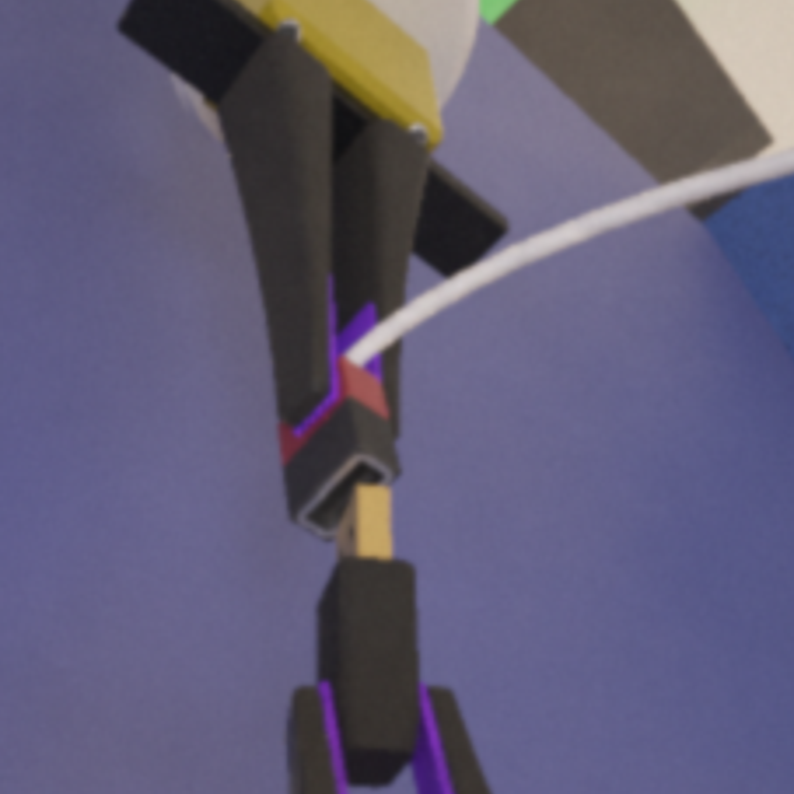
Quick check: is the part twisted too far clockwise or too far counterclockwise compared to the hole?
counterclockwise
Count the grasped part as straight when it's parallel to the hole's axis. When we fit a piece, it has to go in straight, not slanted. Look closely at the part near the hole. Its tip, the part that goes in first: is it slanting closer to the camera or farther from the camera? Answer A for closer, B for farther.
A
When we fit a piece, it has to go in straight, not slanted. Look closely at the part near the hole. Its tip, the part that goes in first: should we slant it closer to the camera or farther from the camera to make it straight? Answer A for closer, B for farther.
B
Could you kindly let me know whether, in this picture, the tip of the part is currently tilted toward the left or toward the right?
The tip is tilted toward the right.
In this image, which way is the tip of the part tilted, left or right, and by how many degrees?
Right, 8 degrees
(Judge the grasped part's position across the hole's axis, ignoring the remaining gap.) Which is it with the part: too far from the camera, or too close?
Too close to the camera, 4.0 mm.
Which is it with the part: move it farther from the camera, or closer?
Move it farther from the camera, 4.0 mm.
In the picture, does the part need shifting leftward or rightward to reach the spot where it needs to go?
It needs shifting leftward.
